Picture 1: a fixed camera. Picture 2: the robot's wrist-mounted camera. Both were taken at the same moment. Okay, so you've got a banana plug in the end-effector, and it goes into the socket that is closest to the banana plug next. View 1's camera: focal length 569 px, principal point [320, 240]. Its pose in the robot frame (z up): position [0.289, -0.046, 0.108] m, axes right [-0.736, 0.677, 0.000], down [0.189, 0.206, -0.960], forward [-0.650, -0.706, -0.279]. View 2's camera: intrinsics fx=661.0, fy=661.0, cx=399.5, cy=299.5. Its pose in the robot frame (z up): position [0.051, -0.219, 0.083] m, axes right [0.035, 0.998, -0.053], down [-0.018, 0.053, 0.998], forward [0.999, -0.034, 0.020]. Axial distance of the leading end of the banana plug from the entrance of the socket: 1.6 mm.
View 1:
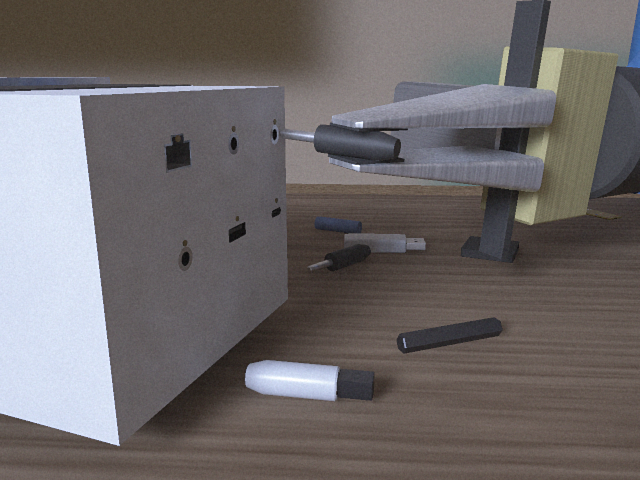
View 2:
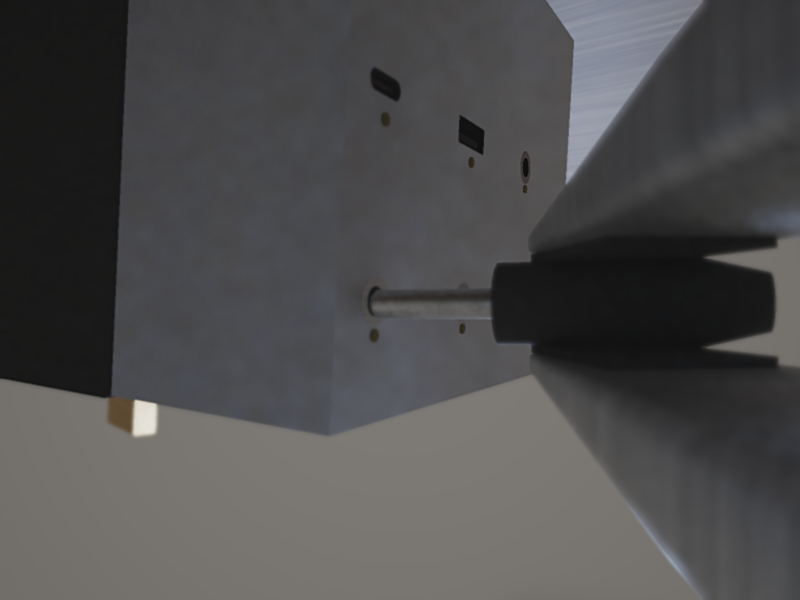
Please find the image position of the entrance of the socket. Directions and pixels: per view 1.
[274, 134]
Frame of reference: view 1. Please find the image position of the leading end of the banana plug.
[281, 133]
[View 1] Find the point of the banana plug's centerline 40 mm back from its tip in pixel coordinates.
[372, 145]
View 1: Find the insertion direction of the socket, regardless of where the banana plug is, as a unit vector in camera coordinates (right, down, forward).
[-0.93, -0.10, 0.34]
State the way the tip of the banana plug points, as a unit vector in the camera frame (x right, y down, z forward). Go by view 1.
[-0.87, -0.20, 0.45]
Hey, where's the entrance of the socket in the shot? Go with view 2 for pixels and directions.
[374, 301]
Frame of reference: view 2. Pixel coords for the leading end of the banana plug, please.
[373, 304]
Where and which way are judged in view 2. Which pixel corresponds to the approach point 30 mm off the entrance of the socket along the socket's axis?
[580, 314]
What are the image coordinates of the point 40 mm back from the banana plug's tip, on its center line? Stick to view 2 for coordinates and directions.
[679, 302]
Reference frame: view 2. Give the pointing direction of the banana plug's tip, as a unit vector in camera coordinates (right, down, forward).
[-0.94, 0.01, 0.35]
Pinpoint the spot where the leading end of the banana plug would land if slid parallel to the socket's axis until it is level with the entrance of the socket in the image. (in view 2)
[364, 303]
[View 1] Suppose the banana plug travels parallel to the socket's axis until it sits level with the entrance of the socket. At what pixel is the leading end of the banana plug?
[277, 133]
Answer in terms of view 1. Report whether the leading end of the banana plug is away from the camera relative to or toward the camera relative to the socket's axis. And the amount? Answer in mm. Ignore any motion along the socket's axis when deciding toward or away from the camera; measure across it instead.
Away, 2.8 mm
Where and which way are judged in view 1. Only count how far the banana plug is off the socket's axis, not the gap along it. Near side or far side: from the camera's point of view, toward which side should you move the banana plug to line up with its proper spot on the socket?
Near side
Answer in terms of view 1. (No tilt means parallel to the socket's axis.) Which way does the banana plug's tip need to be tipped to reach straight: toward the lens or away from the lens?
Toward the lens, by 8°.
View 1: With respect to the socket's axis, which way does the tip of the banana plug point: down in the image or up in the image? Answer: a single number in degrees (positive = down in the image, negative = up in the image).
-4
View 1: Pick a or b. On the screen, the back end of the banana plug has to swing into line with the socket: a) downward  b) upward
b
